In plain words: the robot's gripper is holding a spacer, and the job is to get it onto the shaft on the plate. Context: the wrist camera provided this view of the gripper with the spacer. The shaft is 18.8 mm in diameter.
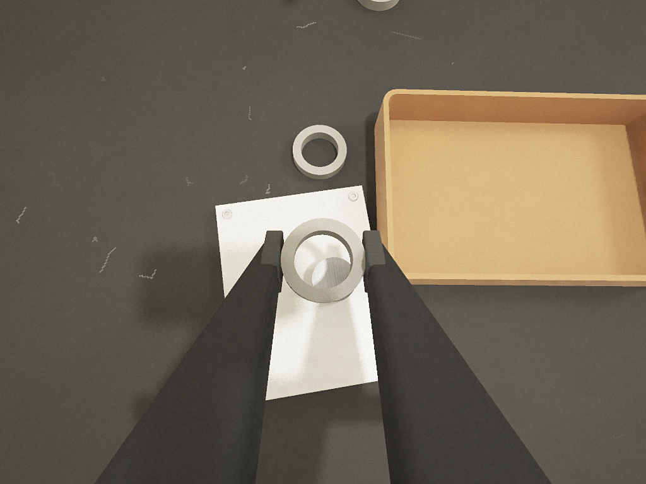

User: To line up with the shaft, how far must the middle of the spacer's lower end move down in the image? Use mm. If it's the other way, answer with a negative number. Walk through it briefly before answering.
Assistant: Bottom at [322, 262], shaft at [334, 279]
Gap along the axis ≈ 29.2 mm
Pushed straight on, it lands at [320, 272]
Its miss has a component of 6.2 px up in the image
Scale that way ≈ 2.37 px/mm
Offset = 6.2 / 2.37 = 2.6 mm
Answer: +2.6
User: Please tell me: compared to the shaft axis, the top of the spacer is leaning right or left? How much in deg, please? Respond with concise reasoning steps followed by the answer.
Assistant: Bottom at [322, 262]
10 mm back along its center line: [324, 257]
If it were straight, that would be at [323, 257]
The difference has a component of 1.2 px right
At about 3.17 px/mm, that's 1.2 / 3.17 = 0.4 mm
Its top leans asin(0.4 / 10) = 2° that way, so its bottom points left
Answer: 2 deg right
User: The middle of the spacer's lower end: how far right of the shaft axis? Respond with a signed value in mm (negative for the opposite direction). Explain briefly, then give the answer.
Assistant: Bottom at [322, 262], shaft at [334, 279]
Gap along the axis ≈ 29.2 mm
Pushed straight on, it lands at [320, 272]
Its miss has a component of 13.9 px left
Scale that way ≈ 2.37 px/mm
Offset = 13.9 / 2.37 = 5.9 mm
Answer: -5.9
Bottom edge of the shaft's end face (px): [334, 301]
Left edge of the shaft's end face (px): [312, 279]
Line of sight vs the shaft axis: 7 deg
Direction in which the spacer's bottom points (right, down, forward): [-0.07, 0.21, 0.97]
